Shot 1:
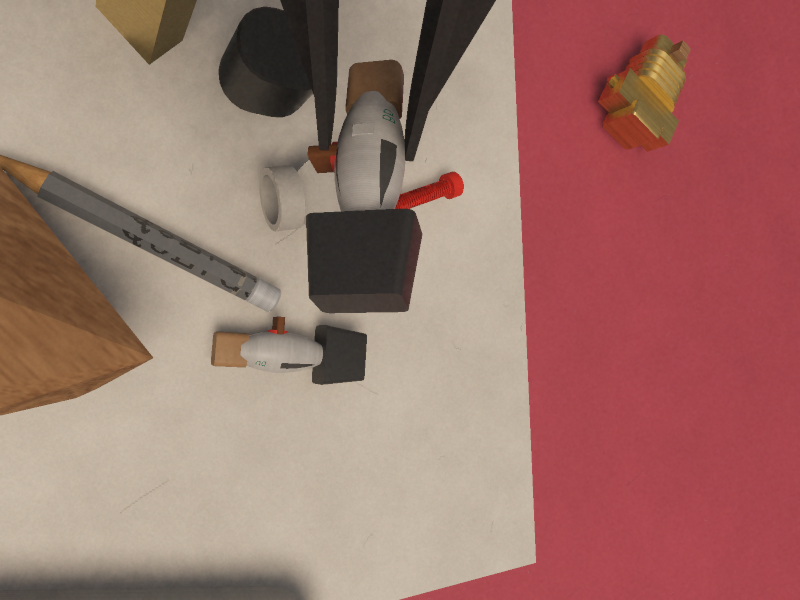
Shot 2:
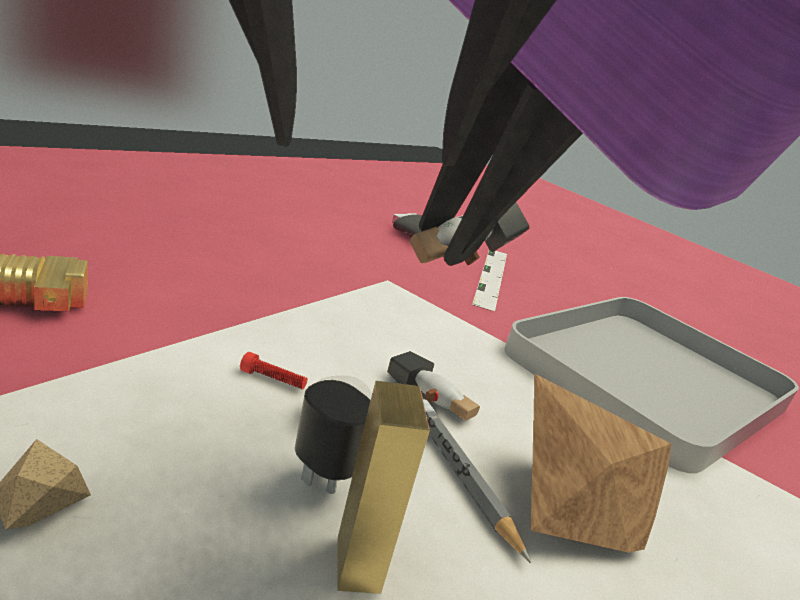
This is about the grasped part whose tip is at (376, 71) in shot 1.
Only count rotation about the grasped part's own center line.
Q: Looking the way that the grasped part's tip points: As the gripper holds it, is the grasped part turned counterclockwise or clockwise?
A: counterclockwise
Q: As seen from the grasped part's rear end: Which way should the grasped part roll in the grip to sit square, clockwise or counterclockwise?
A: clockwise
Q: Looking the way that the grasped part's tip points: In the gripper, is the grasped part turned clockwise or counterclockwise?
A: counterclockwise
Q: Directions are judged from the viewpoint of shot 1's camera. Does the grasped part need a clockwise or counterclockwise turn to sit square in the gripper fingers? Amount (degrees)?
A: clockwise, 17°
